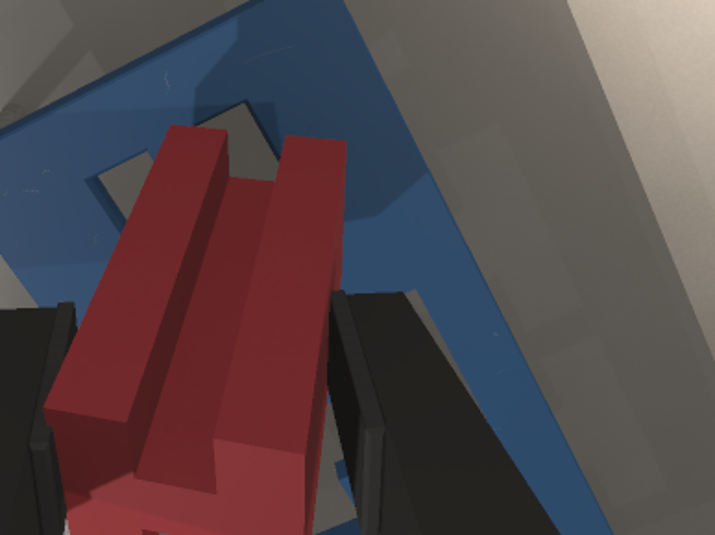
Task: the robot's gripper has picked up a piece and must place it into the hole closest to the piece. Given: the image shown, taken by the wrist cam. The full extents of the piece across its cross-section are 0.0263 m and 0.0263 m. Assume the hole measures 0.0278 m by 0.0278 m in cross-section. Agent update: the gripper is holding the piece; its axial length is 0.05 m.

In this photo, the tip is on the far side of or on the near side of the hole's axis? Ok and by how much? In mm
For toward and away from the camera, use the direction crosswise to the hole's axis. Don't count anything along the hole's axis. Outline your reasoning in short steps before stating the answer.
Tip at (258, 201), hole at (207, 210)
Gap along the axis ≈ 5.5 mm
Pushed straight in, it lands at (255, 183)
Its miss has a component of 21.3 px to the near side
Scale that way ≈ 5.37 px/mm
Offset = 21.3 / 5.37 = 4.0 mm
So: near side, 4.0 mm
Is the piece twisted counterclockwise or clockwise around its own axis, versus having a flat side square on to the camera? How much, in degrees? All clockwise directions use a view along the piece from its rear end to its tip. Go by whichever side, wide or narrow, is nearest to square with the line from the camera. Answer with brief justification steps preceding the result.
Across its tip, its midline runs from (176, 192) to (344, 211)
Square to the camera, that would run from (176, 178) to (341, 225)
So it's rolled about 12° counterclockwise
So: counterclockwise, 12°
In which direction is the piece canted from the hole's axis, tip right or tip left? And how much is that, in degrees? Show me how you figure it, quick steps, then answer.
Tip at (258, 201)
50 mm back along its center line: (177, 512)
If it were straight, that would be at (304, 469)
The difference has a component of 131.8 px left
At about 9.84 px/mm, that's 131.8 / 9.84 = 13.4 mm
Its rear end leans asin(13.4 / 50) = 16° that way, so its tip points right
So: right, 16°
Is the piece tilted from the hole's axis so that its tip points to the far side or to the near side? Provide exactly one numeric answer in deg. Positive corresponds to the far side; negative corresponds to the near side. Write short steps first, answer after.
If it were straight, the piece would be seen about 32° from end-on
It's seen about 41° from end-on
Its rear end leans 41 - 32 = 9° to the far side, so its tip points to the near side
So: -9
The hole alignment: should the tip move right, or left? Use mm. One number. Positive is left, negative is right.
8.1
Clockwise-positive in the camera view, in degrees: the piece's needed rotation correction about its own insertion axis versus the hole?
-26°
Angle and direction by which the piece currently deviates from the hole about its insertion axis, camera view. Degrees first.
26° clockwise
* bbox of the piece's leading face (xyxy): [171, 126, 346, 273]
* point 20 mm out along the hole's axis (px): (212, 286)
